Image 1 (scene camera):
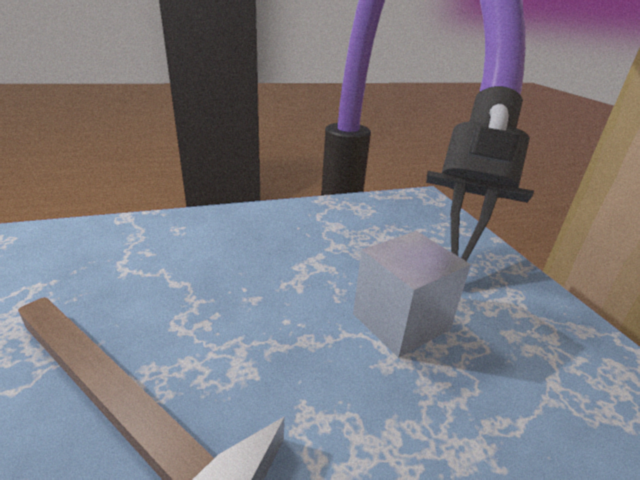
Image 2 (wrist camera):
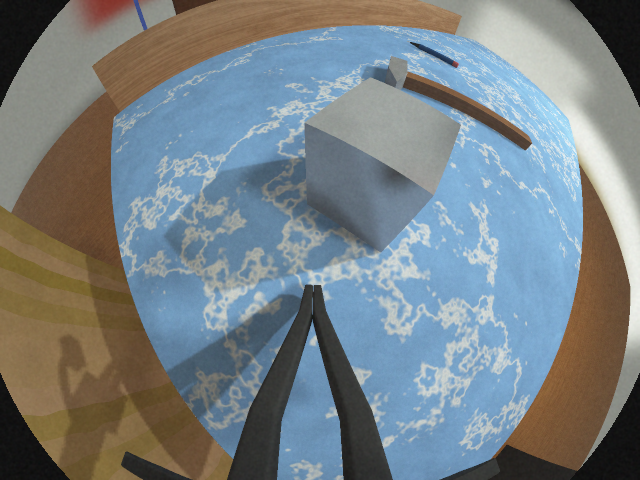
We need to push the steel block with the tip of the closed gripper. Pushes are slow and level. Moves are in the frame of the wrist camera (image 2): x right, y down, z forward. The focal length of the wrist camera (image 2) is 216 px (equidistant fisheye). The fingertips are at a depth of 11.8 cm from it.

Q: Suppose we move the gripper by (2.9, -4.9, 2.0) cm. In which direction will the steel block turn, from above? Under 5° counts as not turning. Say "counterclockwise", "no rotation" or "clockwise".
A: no rotation

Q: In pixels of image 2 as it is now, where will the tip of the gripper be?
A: (359, 208)

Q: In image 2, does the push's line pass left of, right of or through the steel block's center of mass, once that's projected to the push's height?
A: Through it

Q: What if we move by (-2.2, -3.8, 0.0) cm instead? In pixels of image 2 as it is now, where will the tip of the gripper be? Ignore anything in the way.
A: (273, 222)
